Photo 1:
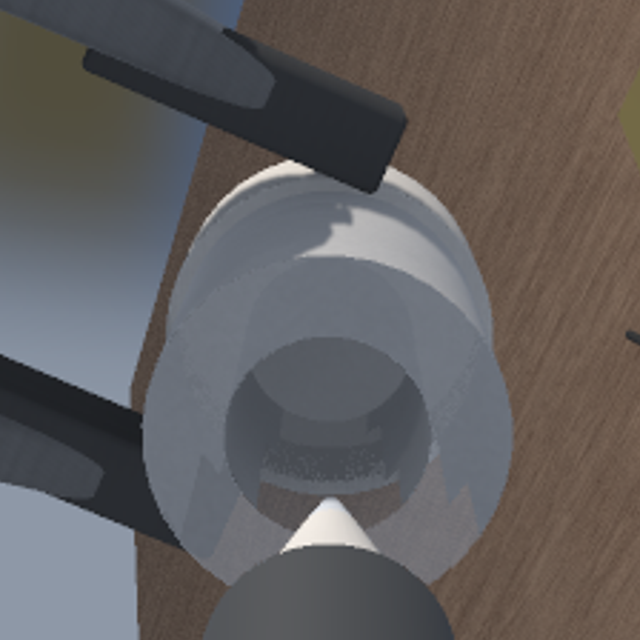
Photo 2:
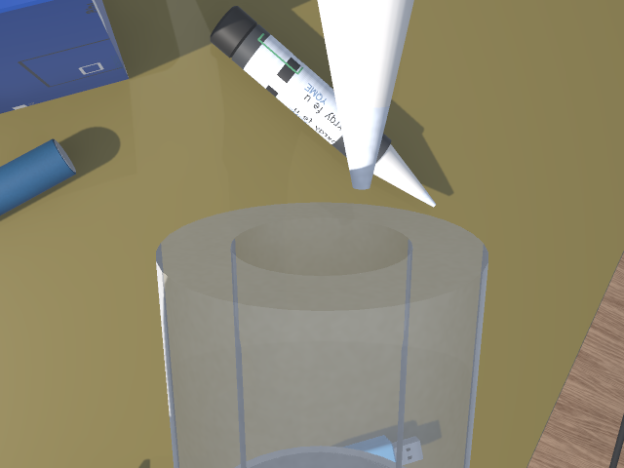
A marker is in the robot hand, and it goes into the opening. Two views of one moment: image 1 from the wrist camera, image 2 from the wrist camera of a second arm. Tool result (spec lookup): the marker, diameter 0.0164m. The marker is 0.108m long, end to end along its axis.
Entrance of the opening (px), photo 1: [327, 437]
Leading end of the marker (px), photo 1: [330, 506]
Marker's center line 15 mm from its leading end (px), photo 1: [330, 574]
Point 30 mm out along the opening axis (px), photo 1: [324, 567]
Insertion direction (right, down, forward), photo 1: [0.00, -0.17, 0.98]
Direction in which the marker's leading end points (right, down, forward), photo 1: [0.00, -0.17, 0.98]
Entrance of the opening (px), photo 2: [321, 242]
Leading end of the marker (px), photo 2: [361, 187]
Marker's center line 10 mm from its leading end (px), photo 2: [363, 80]
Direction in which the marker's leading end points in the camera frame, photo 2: [0.00, 0.95, 0.30]
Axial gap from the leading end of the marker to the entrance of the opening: 4.9 mm
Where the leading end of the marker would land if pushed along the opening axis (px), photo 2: [360, 236]
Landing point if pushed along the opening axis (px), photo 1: [331, 487]
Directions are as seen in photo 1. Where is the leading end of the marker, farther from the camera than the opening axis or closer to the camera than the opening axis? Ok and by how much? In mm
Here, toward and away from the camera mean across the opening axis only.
4.3 mm farther
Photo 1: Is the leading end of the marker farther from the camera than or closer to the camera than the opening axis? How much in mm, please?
4.3 mm farther
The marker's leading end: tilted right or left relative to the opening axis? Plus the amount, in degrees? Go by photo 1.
0°
